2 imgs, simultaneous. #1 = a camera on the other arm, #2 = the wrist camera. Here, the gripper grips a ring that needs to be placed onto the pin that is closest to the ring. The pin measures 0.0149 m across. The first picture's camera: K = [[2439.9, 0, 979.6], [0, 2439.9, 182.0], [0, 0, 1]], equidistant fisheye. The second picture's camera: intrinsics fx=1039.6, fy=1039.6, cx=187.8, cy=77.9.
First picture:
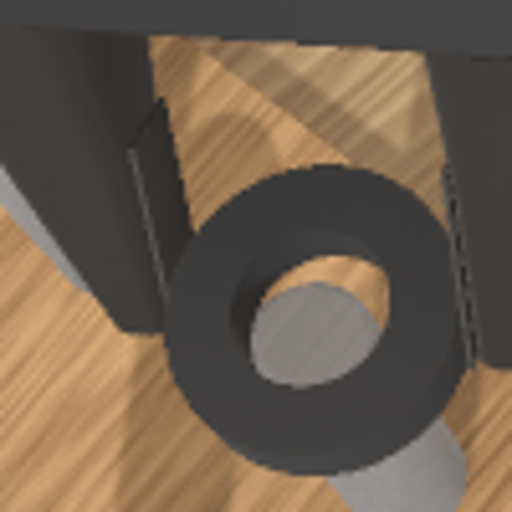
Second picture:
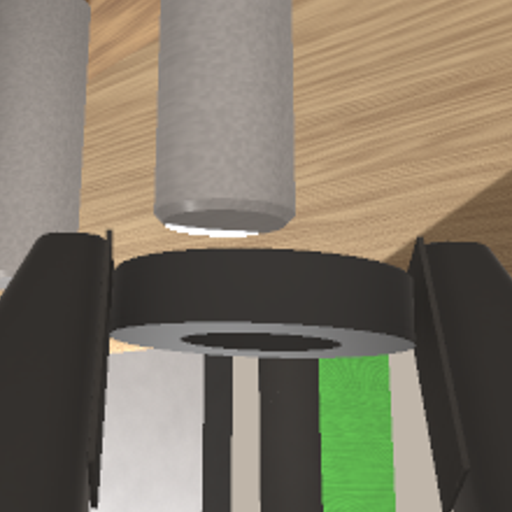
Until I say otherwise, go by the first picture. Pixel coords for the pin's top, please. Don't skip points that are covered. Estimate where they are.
(306, 346)
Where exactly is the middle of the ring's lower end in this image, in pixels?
(328, 331)
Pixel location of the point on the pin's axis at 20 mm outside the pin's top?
(250, 271)
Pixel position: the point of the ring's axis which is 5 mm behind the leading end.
(314, 313)
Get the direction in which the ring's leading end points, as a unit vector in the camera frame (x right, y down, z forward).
[0.04, 0.42, 0.91]
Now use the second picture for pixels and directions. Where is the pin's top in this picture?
(224, 223)
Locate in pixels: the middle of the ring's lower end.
(261, 276)
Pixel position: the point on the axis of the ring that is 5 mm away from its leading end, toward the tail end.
(260, 325)
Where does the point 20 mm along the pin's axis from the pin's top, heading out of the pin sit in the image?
(223, 423)
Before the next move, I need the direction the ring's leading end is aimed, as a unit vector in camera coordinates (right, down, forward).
[0.04, -0.94, 0.35]
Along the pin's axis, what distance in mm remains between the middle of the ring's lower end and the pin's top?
5 mm
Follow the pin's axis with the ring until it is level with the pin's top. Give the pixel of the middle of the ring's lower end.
(261, 224)
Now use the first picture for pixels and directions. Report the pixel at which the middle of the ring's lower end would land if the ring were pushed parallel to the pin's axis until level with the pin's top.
(342, 350)
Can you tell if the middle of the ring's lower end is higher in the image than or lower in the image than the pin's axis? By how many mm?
0 mm
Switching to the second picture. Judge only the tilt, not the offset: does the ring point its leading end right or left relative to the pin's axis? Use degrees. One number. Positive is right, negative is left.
1
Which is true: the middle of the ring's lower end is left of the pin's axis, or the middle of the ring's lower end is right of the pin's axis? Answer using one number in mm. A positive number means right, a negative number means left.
4
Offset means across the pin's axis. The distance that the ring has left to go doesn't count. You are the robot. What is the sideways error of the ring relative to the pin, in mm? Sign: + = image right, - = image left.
+4 mm
